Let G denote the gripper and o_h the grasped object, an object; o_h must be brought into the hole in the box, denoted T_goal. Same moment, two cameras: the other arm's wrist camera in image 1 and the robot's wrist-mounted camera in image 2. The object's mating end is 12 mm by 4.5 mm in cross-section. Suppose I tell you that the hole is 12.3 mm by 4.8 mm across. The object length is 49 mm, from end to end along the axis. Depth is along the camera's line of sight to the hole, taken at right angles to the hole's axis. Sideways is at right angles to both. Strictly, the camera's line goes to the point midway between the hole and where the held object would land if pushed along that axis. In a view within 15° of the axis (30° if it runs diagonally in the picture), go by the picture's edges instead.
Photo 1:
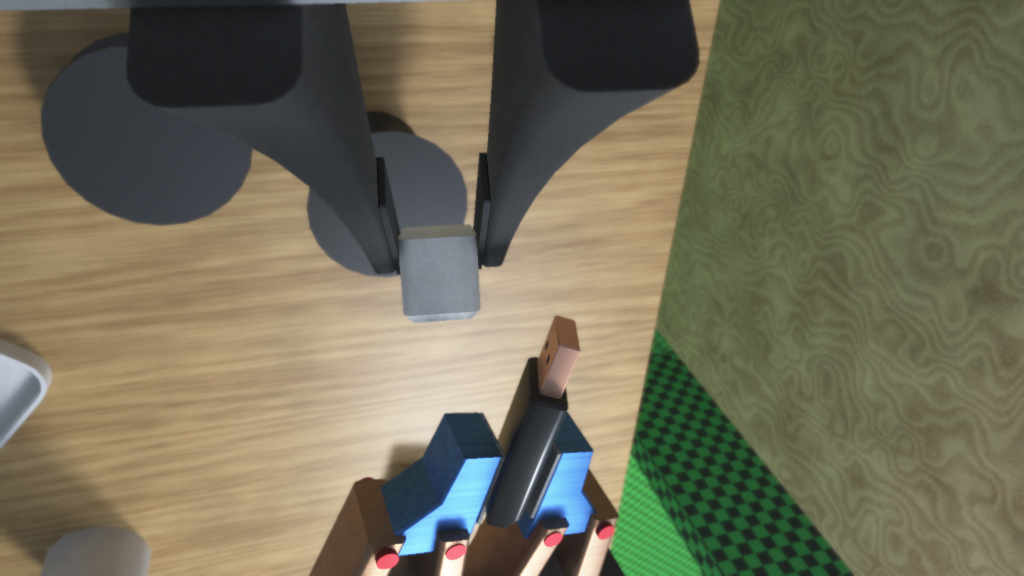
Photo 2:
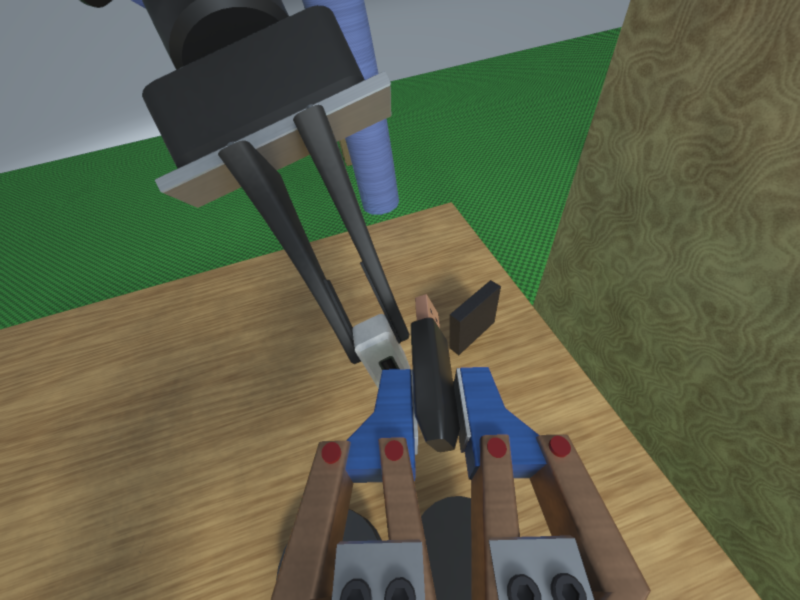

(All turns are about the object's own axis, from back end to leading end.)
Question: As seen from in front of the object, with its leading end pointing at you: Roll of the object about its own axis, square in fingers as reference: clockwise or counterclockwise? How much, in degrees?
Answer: Clockwise, 23.4 degrees

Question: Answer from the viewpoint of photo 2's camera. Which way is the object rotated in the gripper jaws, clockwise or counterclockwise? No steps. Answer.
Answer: Counterclockwise

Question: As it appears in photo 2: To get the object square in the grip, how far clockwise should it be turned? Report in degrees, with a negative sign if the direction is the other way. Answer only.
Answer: +23.4

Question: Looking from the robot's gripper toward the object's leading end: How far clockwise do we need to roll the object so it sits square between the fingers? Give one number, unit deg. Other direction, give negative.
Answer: +23.4
